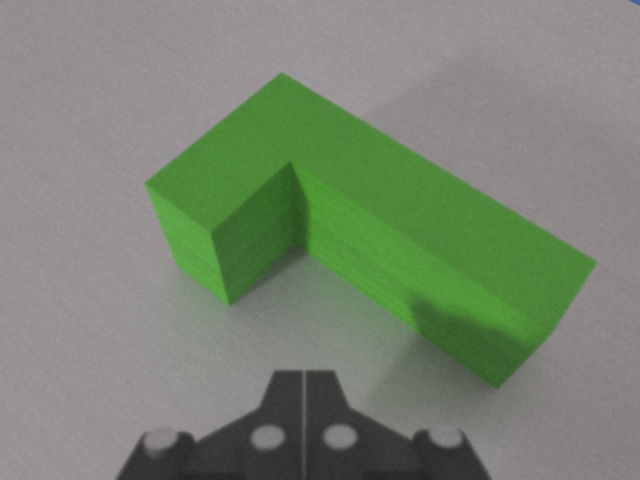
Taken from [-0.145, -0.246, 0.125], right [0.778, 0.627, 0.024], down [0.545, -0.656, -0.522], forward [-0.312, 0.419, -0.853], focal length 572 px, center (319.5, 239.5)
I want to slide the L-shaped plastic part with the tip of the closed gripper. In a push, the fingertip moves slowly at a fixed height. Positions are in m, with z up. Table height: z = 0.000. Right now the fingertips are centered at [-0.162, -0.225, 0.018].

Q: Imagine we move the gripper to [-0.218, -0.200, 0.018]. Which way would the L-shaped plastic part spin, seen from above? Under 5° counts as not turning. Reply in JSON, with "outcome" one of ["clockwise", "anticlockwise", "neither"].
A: {"outcome": "clockwise"}

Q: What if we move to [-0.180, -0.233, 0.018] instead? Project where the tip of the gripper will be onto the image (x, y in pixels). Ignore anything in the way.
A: [203, 388]

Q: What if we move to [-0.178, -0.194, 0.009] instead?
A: [335, 277]
